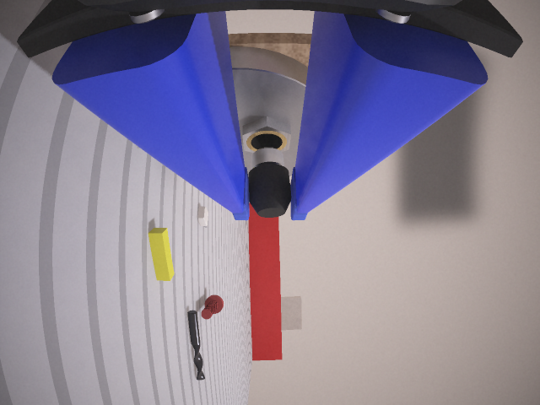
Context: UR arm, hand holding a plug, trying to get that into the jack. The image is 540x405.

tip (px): (267, 152)
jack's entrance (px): (266, 142)
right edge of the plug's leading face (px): (277, 152)
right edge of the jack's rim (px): (282, 142)
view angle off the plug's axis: 57°
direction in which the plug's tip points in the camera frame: [-0.07, -0.92, 0.38]
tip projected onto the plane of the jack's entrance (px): (266, 142)
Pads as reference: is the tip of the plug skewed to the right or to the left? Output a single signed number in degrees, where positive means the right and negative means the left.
-4
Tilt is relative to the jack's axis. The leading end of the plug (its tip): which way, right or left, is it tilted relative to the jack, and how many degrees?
Left, 2°
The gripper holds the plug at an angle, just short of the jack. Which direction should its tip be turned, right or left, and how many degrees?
Right, 2 degrees
